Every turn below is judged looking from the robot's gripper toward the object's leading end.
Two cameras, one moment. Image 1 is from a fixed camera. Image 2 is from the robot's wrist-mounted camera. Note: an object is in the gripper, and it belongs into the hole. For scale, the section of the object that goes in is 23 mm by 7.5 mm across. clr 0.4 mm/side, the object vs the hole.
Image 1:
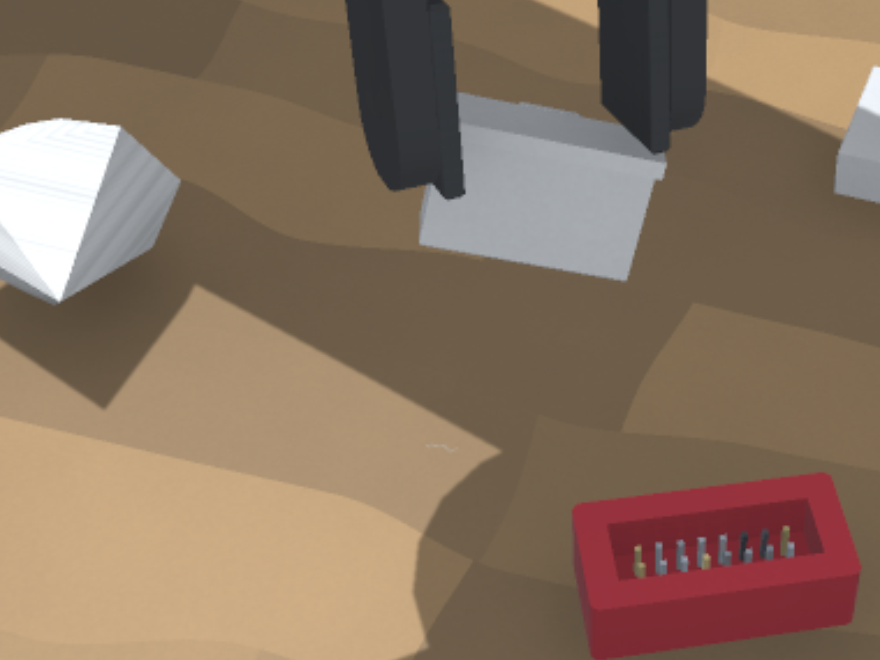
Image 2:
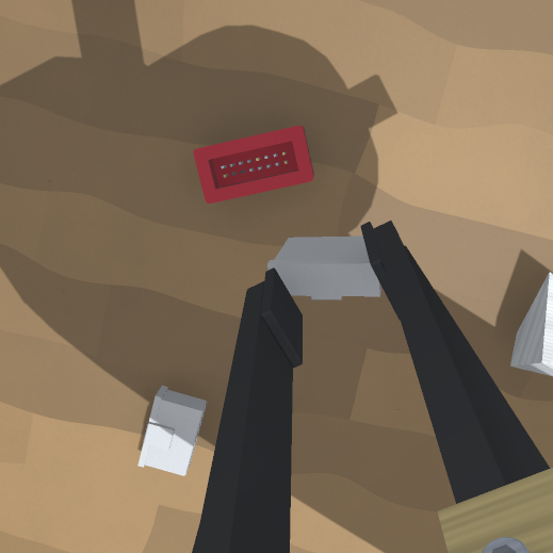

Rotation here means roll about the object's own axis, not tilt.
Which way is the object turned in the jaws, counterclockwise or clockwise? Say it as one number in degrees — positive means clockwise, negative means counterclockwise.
20.6
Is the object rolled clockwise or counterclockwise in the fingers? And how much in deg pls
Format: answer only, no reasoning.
Clockwise, 20.6°
